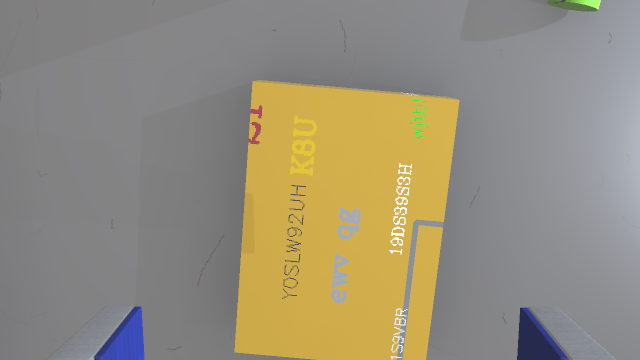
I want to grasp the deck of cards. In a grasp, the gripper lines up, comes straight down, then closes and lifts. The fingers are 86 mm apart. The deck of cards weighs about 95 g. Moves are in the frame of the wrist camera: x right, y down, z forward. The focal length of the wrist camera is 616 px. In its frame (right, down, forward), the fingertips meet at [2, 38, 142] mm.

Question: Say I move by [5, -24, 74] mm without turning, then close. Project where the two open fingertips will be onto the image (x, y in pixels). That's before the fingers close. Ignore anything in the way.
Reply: [217, 221] and [463, 221]

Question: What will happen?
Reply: It's held firmly, and lifts cleanly.

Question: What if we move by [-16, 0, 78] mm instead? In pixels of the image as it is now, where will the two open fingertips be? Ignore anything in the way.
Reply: [161, 286] and [401, 286]

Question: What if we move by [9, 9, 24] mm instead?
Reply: [202, 355] and [522, 356]

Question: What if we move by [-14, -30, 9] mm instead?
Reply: [98, 211] and [448, 211]

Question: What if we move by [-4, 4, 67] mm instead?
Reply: [188, 302] and [442, 303]
